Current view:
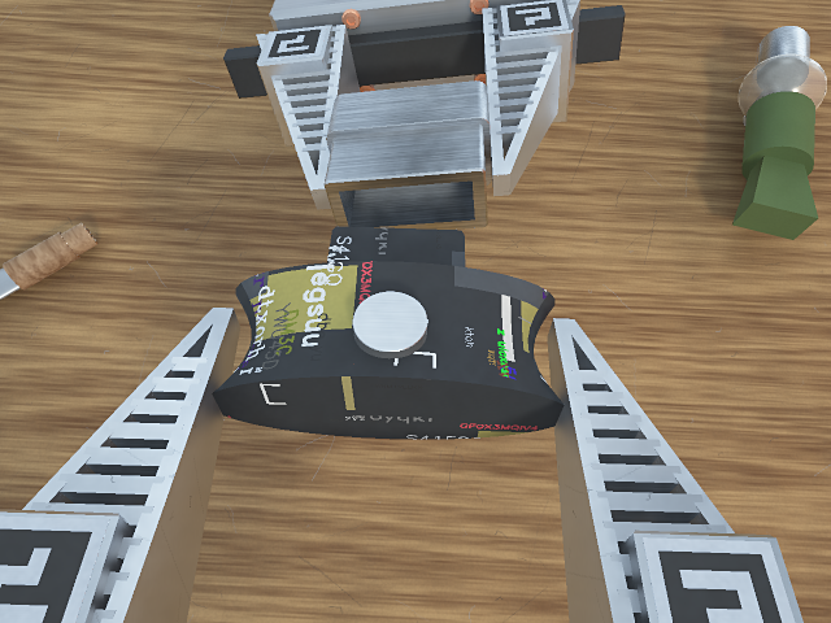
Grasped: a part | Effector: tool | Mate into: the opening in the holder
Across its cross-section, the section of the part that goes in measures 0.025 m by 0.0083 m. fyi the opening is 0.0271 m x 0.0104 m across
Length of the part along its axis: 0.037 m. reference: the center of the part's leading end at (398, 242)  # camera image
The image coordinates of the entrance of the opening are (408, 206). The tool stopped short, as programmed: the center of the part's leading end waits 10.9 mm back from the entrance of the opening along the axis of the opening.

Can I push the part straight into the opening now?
No. Swing the part's tail end 2° nearer to the camera, pivoting on its leading end. Turn it 8° anticlockwise, as seen from its tail end. Move the part 1.3 mm to the right. Then slide it straight in.
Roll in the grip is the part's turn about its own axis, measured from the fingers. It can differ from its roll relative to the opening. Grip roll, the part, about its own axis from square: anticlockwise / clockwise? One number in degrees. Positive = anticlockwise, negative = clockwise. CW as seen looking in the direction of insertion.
0
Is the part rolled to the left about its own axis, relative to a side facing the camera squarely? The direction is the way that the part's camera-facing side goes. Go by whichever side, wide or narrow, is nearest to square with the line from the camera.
yes
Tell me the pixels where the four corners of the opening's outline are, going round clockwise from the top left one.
(338, 191), (472, 180), (475, 220), (349, 228)
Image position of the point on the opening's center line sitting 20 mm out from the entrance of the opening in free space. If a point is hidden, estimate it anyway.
(403, 277)
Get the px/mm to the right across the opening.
4.8
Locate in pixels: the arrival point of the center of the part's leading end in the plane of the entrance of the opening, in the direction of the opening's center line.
(401, 205)
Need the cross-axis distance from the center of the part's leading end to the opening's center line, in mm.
1.3 mm
